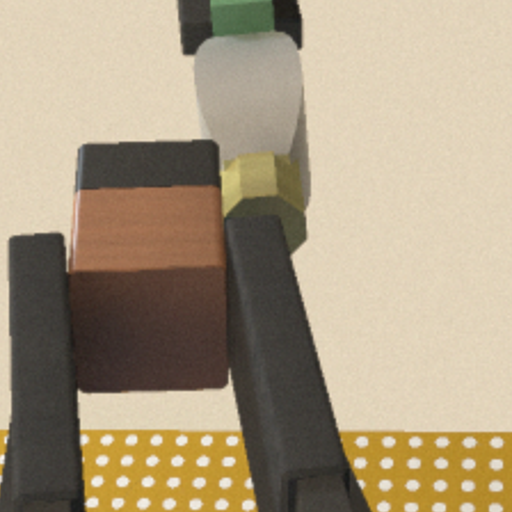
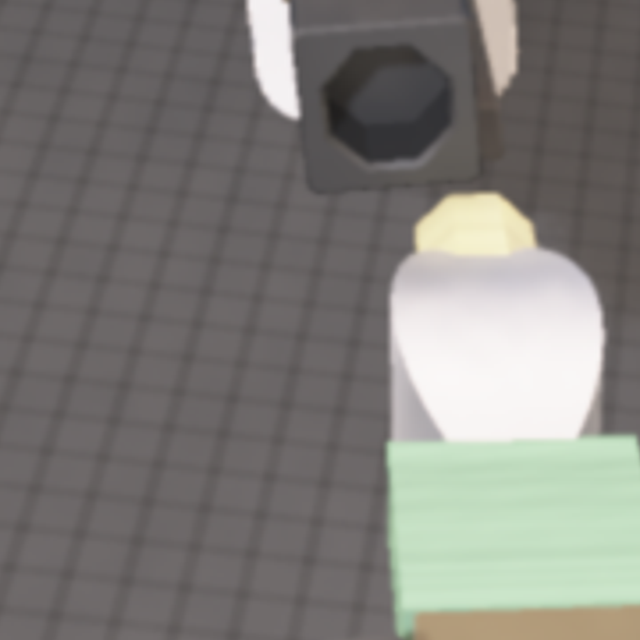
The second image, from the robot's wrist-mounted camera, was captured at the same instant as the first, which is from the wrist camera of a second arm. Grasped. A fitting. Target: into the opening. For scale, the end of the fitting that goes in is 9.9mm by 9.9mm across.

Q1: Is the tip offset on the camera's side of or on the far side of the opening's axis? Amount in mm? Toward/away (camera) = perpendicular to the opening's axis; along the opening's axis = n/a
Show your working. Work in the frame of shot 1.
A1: Shot 1: tip at (263, 231), opening at (150, 199)
Shot 2: tip at (473, 243), opening at (388, 108)
Let g be the gap along the axis, d the offset away from shot 1's camera, and s the offset to the right in shot 1
s ≈ 12.4 mm
In shot 1 it looks -3.6 mm out along the axis: 0.55 g - 0.84 d + 0.05 s = -3.6
In shot 2 it looks 6.0 mm across the axis (right is positive): 1.0 d - 0.03 s = 6.0
Solving: g = 2.1 mm, d = 6.4 mm
Final answer: 6.4 mm to the far side

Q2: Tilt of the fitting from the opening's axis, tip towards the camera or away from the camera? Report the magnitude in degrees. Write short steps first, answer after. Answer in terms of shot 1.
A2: Tip at (263, 231)
50 mm back along its center line: (243, 29)
If it were straight, that would be at (243, 29)
The difference has a component of 0.0 px towards the camera
At about 6.42 px/mm, that's 0.0 / 6.42 = 0.0 mm
Its back end leans asin(0.0 / 50) = 0° that way
Final answer: 0 degrees
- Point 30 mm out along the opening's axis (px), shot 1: (151, 69)
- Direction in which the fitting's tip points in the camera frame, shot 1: [0.01, 0.54, -0.84]
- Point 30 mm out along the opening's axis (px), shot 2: (406, 272)
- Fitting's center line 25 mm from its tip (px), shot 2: (496, 387)
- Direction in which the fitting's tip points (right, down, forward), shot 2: [-0.14, -0.56, 0.81]
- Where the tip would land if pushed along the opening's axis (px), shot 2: (471, 233)
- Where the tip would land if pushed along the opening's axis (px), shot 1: (264, 241)

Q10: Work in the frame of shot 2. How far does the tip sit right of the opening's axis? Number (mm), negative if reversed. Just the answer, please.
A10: +5.6

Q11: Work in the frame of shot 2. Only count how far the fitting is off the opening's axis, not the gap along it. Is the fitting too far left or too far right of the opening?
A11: right
